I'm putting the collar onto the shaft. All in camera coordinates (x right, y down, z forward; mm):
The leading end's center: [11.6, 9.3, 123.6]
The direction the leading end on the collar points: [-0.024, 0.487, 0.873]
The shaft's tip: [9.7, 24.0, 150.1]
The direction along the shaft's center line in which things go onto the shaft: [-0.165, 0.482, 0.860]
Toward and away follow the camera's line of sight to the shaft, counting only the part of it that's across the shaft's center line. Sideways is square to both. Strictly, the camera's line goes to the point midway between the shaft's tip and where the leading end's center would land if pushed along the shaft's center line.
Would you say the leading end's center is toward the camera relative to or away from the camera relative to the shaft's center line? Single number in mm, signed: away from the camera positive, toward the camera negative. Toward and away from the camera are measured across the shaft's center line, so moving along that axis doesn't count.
-1.8
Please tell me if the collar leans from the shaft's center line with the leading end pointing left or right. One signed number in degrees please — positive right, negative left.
7
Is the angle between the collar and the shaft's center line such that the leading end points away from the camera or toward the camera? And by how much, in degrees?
4 degrees away
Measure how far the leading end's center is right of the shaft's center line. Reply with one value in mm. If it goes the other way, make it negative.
-2.6
